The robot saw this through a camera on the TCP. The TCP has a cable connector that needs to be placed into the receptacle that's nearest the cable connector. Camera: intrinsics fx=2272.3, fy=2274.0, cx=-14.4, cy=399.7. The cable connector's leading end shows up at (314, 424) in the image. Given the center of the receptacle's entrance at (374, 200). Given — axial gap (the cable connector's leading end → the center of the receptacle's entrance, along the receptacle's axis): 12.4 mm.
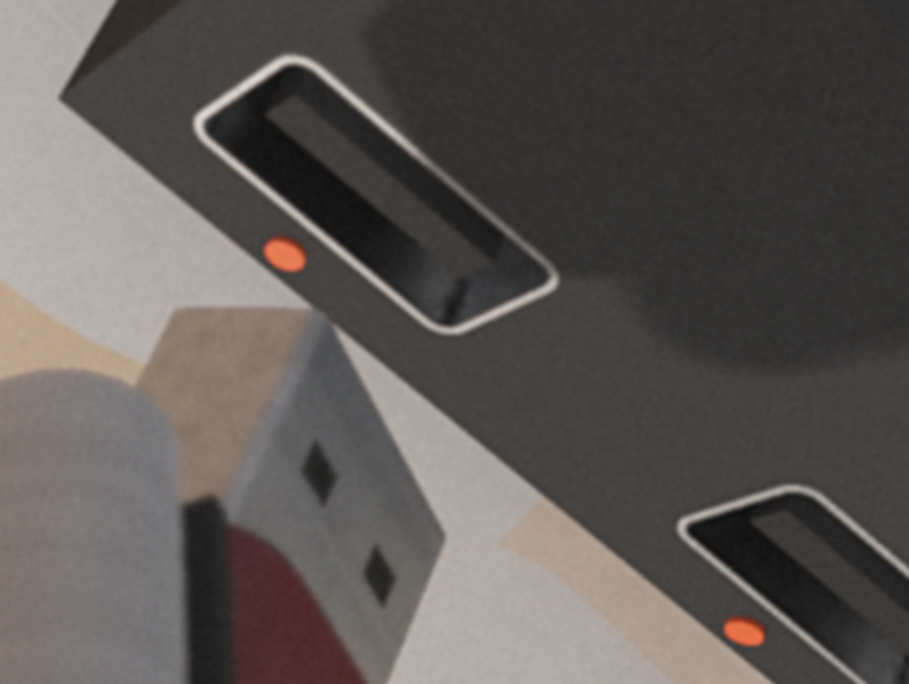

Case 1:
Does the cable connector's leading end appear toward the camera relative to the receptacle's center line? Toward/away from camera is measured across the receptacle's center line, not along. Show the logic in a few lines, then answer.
Tip at (314, 424), receptacle at (374, 200)
Gap along the axis ≈ 12.4 mm
Pushed straight in, it lands at (405, 227)
Its miss has a component of 11.0 px away from the camera
Scale that way ≈ 13.1 px/mm
Offset = 11.0 / 13.1 = 0.8 mm
Final answer: no

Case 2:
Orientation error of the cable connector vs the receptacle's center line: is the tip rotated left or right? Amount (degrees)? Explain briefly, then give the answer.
Tip at (314, 424)
10 mm back along its center line: (232, 602)
If it were straight, that would be at (231, 602)
The difference has a component of 1.0 px right
At about 23.46 px/mm, that's 1.0 / 23.46 = 0.0 mm
Its tail end leans asin(0.0 / 10) = 0° that way
Final answer: 0°

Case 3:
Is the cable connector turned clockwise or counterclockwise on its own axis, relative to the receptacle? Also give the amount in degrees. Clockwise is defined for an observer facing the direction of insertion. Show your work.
Across its tip, its midline runs from (239, 422) to (392, 428)
Matched to the receptacle, that would run from (263, 448) to (368, 400)
So it's rolled about 28° clockwise
Final answer: clockwise, 28°

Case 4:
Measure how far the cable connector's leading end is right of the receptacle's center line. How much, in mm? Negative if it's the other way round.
1.9

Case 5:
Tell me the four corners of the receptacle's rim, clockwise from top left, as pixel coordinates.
(192, 125), (297, 53), (561, 278), (443, 333)

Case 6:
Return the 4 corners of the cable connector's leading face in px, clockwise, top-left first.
(167, 303), (325, 303), (453, 540), (304, 529)

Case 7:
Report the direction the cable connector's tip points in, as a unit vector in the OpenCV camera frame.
[0.42, -0.76, 0.50]
